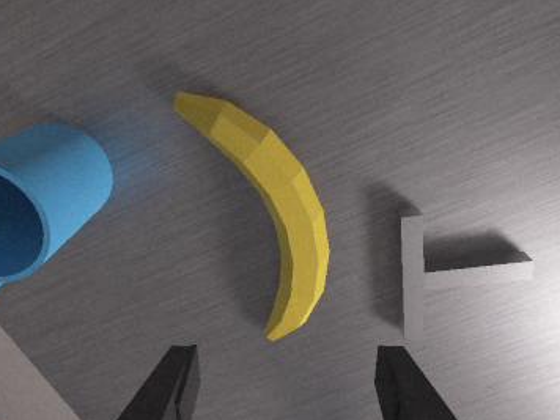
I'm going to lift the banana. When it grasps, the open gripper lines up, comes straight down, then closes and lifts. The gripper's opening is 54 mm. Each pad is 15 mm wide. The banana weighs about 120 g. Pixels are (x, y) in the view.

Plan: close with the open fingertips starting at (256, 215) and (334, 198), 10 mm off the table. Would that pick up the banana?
Yes
